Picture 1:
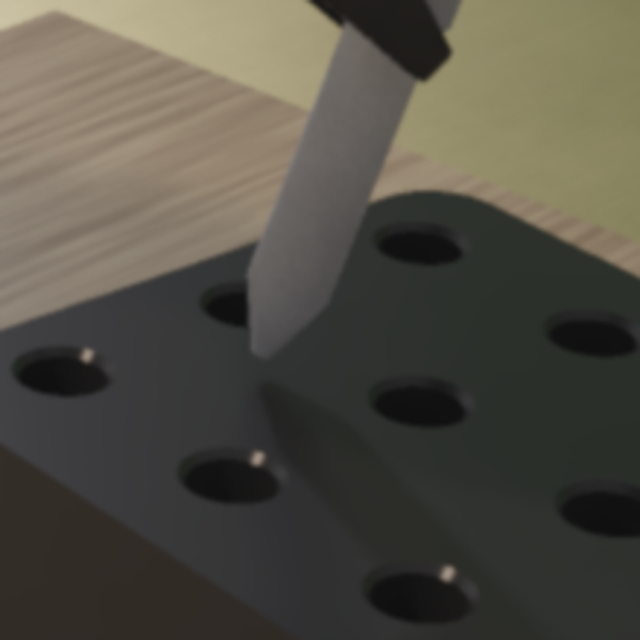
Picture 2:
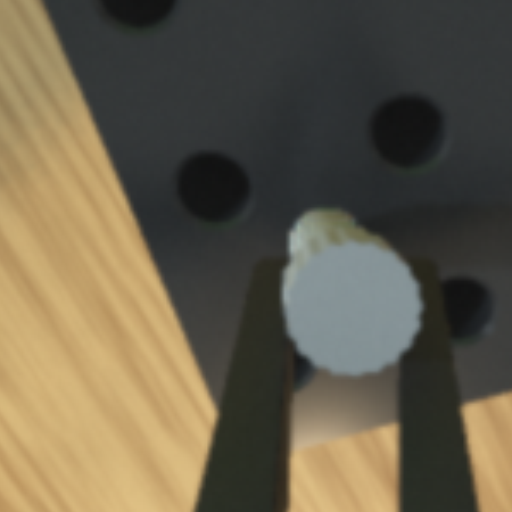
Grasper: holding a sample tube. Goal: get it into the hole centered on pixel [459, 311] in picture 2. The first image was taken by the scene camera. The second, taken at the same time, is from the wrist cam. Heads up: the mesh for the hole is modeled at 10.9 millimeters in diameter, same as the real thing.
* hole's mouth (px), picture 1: [232, 475]
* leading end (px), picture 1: [261, 353]
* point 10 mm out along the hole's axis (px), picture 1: [238, 399]
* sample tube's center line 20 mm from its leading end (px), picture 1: [319, 208]
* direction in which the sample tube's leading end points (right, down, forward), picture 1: [-0.30, 0.86, 0.42]
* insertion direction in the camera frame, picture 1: [-0.03, 0.88, 0.47]
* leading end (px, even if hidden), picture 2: [323, 236]
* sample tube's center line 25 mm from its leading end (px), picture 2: [333, 259]
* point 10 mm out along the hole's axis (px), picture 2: [466, 341]
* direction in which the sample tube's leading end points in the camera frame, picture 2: [-0.13, -0.17, 0.98]
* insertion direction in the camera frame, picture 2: [-0.06, -0.43, 0.90]
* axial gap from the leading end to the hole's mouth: 2.5 mm
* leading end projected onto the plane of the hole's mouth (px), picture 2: [323, 230]
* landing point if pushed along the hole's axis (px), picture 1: [260, 371]

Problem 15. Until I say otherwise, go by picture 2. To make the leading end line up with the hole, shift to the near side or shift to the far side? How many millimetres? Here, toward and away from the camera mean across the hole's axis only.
16.3 mm to the far side

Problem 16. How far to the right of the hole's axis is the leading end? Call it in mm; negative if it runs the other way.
-19.6

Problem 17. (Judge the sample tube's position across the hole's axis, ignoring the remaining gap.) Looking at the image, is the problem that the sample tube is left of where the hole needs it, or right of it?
It's left of it.

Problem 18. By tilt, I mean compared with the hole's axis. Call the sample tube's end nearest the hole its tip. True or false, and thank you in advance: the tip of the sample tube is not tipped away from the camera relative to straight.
False

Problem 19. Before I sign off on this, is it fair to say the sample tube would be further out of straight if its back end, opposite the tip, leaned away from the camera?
No

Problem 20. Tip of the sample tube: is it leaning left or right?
Left.

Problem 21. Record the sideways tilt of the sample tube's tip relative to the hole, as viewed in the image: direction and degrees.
Left, 6°

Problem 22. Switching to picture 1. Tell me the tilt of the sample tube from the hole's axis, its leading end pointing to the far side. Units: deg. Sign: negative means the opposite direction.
-4

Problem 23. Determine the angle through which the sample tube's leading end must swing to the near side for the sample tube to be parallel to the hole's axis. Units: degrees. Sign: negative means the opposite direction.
-4
